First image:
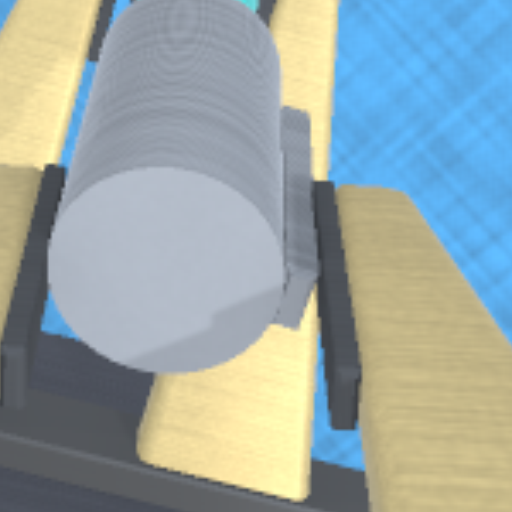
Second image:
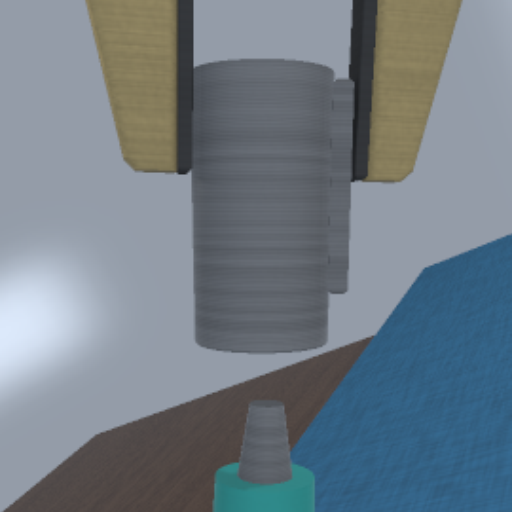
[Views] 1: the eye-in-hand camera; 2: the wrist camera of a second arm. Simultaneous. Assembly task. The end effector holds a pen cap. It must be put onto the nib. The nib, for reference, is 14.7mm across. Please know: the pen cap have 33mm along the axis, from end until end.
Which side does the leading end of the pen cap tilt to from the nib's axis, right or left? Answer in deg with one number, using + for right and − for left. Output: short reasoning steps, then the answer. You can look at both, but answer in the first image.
Leading end at (189, 68)
30 mm back along its center line: (167, 250)
If it were straight, that would be at (176, 245)
The difference has a component of 8.6 px left
At about 13.28 px/mm, that's 8.6 / 13.28 = 0.6 mm
Its back end leans asin(0.6 / 30) = 1° that way, so its leading end points right
Answer: 1
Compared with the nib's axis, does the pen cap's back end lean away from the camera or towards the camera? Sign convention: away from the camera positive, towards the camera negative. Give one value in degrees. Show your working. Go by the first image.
Leading end at (189, 68)
30 mm back along its center line: (167, 250)
If it were straight, that would be at (176, 245)
The difference has a component of 4.9 px away from the camera
At about 11.62 px/mm, that's 4.9 / 11.62 = 0.4 mm
Its back end leans asin(0.4 / 30) = 1° that way, so its leading end points towards the camera
Answer: 1
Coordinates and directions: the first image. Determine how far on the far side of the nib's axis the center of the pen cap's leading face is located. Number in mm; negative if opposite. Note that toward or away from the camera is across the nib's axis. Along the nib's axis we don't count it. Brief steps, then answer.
The first image: leading end at (189, 68), nib at (191, 70)
The second image: leading end at (261, 342), nib at (266, 403)
Let g be the gap along the axis, d the offset away from the first image's camera, and s the offset to the right in the first image
s ≈ -0.2 mm
In the first image it looks -0.3 mm out along the axis: 0.44 g + 0.9 d = -0.3
In the second image it looks 8.1 mm out along the axis: 0.97 g - 0.22 d + 0.04 s = 8.1
Solving: g = 7.5 mm, d = -4.0 mm
Answer: -4.0
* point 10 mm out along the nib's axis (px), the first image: (188, 117)
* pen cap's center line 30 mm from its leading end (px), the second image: (261, 99)
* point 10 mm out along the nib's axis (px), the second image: (268, 326)
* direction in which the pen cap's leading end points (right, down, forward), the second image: [0.00, 0.97, 0.25]
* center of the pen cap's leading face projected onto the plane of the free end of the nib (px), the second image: (260, 396)
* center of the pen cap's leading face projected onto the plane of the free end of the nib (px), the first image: (192, 35)
